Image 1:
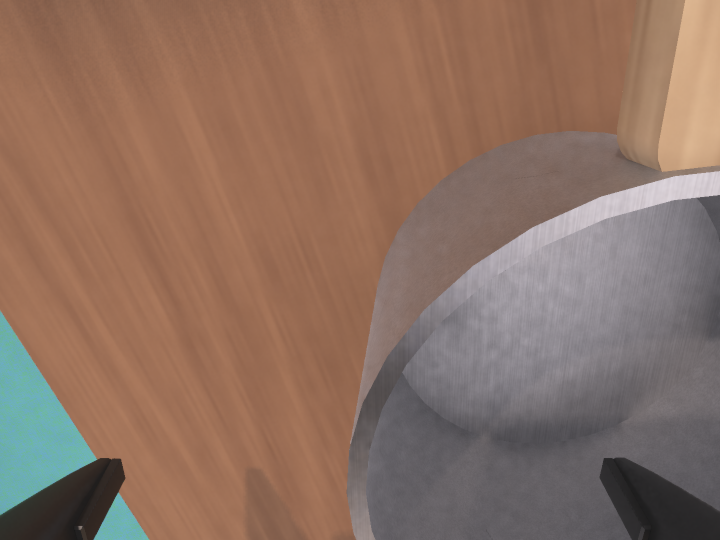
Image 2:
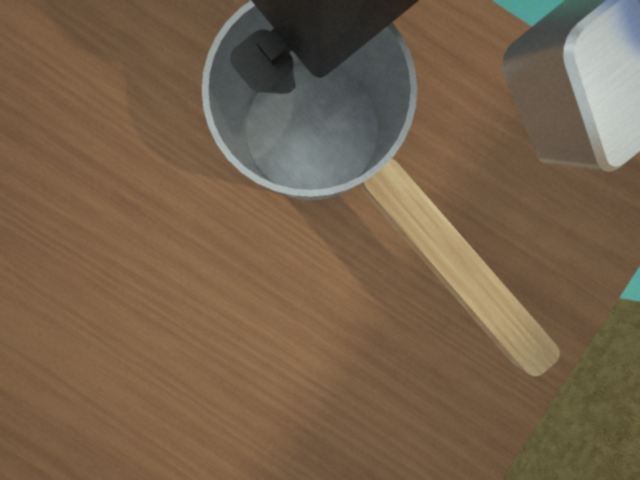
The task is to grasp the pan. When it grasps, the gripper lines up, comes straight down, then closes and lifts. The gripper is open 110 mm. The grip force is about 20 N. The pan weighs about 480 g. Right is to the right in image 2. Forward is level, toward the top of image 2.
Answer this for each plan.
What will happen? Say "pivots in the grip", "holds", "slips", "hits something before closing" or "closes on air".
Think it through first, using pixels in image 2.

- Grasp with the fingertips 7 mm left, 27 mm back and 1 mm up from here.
Open fingertips: [280, 127] and [421, 13]
Their height above the table: 47 mm
Way in: clear.
The fingers overlap it by 22 mm from their tips.
Width at the pads: 5 mm
Once gripped, the pads press on it about 5° from head-on.
Weight: about 480 g
Center of mass: [321, 128], 56 mm horizontally from the middle of where it's gripped
The pads can hold that.
Answer: holds
